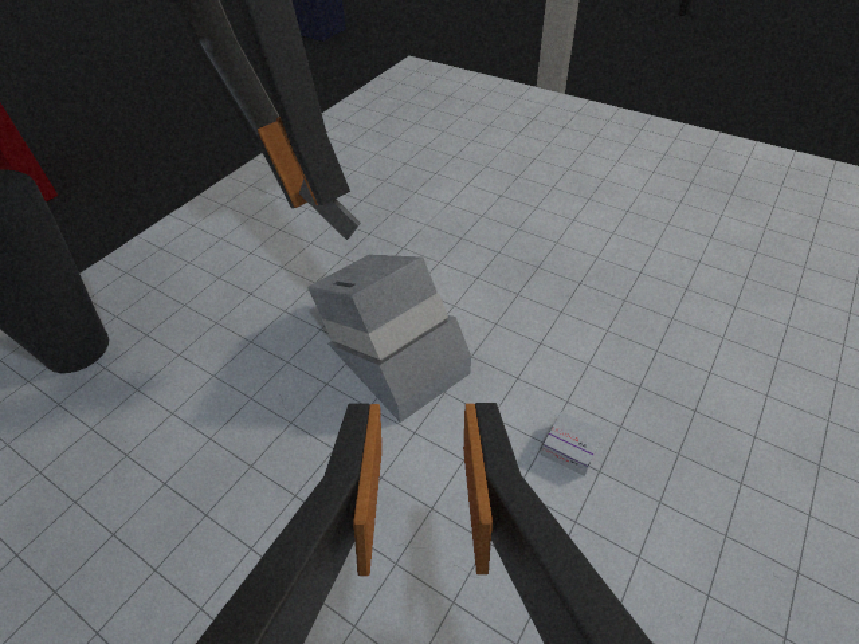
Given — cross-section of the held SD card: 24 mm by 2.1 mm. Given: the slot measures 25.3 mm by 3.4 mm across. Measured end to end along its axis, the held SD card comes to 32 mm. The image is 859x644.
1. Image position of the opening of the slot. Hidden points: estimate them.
[343, 284]
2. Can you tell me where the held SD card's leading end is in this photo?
[353, 232]
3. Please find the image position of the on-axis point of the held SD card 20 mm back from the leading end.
[322, 201]
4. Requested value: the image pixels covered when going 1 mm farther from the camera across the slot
0.5
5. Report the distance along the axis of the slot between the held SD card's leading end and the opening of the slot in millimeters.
24.7 mm
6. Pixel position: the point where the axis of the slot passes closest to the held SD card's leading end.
[322, 240]
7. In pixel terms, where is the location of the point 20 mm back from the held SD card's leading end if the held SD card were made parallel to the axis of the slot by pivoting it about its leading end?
[336, 192]
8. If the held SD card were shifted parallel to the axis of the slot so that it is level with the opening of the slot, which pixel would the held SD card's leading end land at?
[374, 279]
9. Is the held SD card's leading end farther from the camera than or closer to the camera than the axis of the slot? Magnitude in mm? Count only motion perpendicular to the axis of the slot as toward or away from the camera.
Unclear from this view: somewhere between 20.0 mm closer and 7.0 mm closer. A closer look or another angle would help.
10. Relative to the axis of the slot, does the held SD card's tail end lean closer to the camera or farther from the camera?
farther
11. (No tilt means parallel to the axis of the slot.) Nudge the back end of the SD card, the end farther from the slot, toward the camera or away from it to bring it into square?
Toward the camera
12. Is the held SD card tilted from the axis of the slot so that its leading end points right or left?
right
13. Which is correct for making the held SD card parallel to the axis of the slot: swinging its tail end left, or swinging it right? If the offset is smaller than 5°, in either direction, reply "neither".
right
